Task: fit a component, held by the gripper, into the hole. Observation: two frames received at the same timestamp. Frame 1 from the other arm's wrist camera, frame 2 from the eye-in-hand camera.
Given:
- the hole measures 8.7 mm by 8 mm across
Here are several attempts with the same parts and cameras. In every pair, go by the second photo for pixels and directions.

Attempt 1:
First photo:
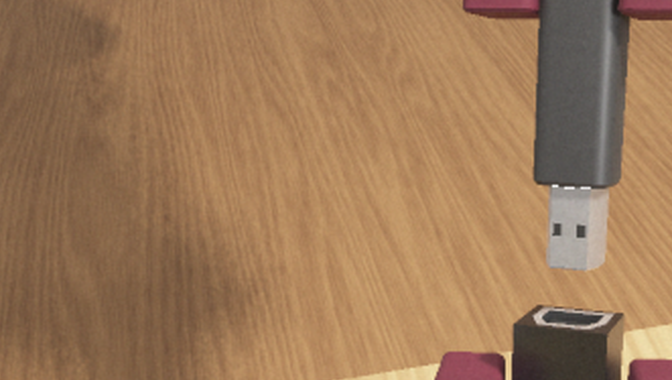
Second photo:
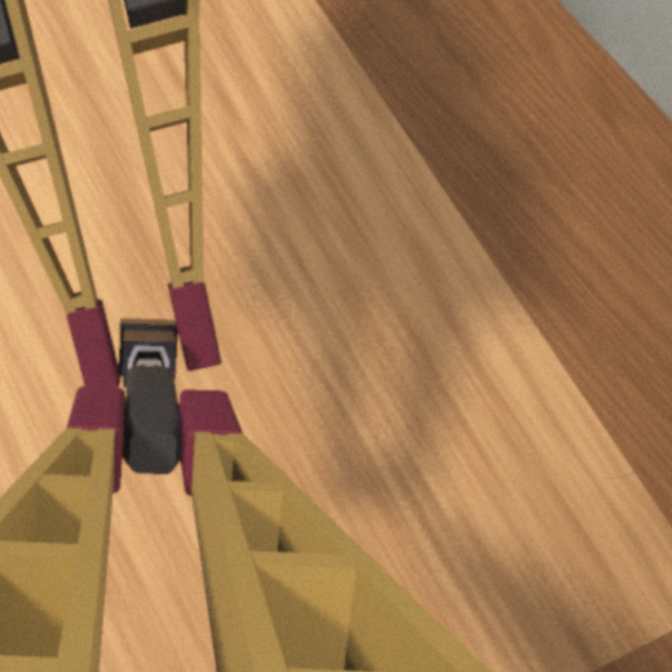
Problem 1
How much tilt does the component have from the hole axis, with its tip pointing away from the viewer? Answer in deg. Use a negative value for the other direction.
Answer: 0.0
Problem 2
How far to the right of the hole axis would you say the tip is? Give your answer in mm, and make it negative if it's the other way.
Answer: 0
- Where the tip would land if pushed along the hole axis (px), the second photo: (148, 364)

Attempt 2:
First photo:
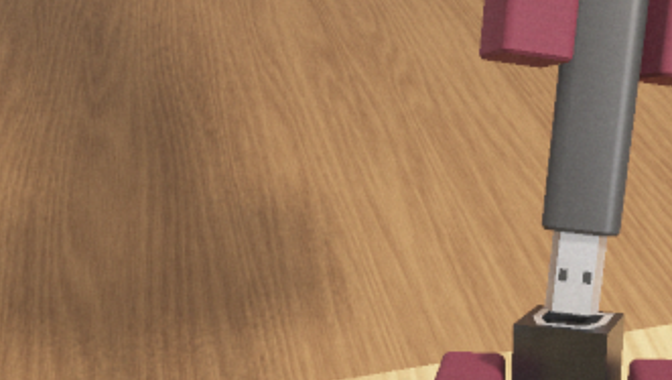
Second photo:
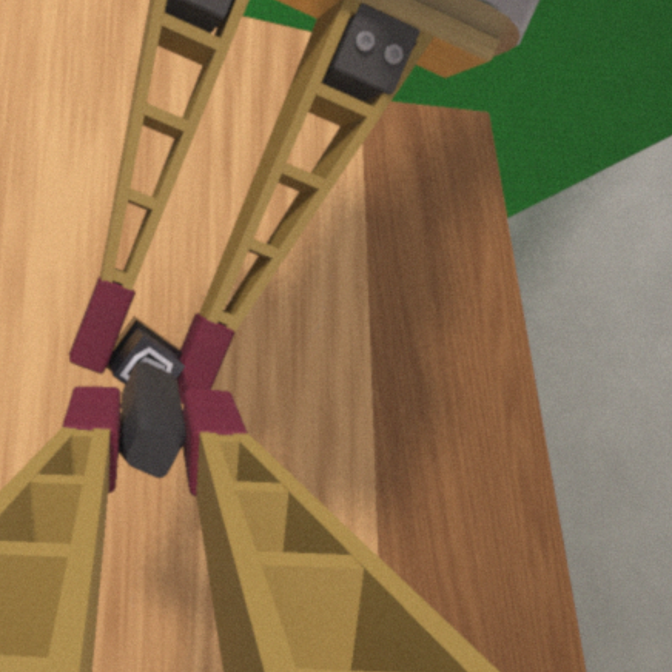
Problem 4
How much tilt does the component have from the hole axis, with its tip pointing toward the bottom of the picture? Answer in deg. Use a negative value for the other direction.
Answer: -3.2
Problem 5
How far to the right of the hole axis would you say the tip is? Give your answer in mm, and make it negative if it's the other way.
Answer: 0
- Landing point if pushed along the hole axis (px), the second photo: (148, 372)
